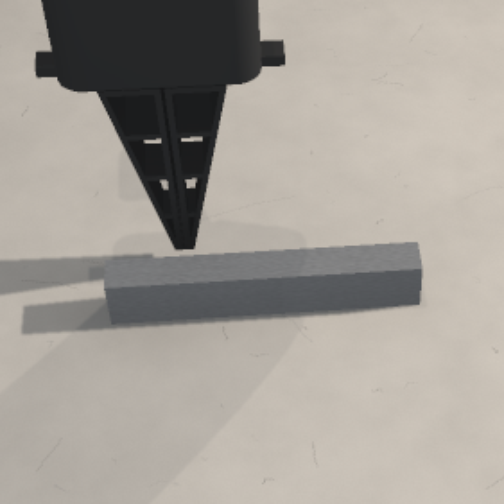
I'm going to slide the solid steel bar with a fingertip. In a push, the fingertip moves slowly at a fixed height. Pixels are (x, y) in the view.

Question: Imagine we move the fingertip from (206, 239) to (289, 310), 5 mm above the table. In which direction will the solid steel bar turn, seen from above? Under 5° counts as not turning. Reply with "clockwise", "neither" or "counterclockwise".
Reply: neither
